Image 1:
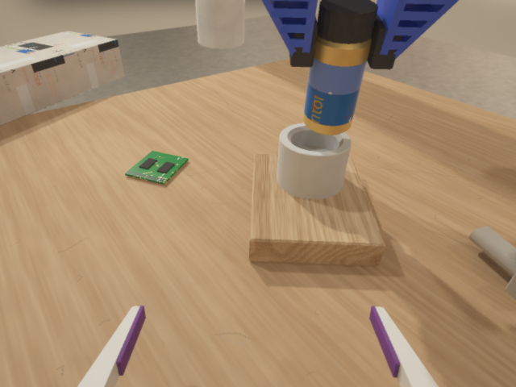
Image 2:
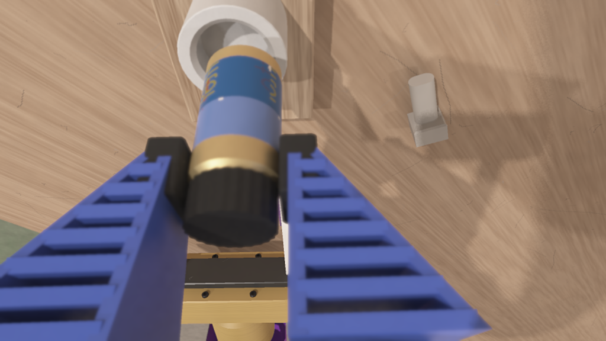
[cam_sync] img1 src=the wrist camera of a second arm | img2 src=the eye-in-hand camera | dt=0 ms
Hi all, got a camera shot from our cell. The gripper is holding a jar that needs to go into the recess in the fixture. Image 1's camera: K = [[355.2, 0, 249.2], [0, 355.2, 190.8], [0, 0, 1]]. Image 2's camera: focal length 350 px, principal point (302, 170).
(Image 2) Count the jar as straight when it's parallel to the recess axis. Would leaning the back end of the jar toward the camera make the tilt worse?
No

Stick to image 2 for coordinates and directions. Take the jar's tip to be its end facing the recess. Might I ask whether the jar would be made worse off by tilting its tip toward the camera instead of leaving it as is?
Yes

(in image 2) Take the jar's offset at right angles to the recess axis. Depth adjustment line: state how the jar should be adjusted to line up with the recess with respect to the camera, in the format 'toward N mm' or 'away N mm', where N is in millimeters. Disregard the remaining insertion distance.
away 1.8 mm

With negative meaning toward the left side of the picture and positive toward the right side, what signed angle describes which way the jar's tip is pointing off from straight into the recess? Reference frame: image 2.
-2°

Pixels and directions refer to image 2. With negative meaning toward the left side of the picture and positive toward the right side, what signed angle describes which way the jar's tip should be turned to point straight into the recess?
+2°

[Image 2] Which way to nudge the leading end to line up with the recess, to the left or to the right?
Left

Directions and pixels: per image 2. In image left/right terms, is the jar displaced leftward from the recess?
No
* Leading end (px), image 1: (326, 123)
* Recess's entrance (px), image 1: (315, 137)
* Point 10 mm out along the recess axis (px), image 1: (317, 121)
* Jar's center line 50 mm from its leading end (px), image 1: (344, 27)
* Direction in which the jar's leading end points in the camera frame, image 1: [-0.01, 0.72, 0.70]
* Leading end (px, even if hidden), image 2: (245, 71)
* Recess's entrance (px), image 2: (233, 59)
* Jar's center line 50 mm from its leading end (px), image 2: (234, 197)
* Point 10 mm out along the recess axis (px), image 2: (230, 75)
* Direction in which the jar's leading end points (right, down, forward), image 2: [-0.03, -0.84, 0.54]
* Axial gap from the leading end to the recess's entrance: 8.4 mm
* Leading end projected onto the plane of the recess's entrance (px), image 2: (246, 58)
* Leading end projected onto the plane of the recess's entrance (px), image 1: (324, 137)

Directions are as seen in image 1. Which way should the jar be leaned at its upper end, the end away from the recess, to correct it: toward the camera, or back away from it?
Back away from it

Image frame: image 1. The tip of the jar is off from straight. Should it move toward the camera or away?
toward

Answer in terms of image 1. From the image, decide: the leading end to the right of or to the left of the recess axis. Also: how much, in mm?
Right, 4.9 mm
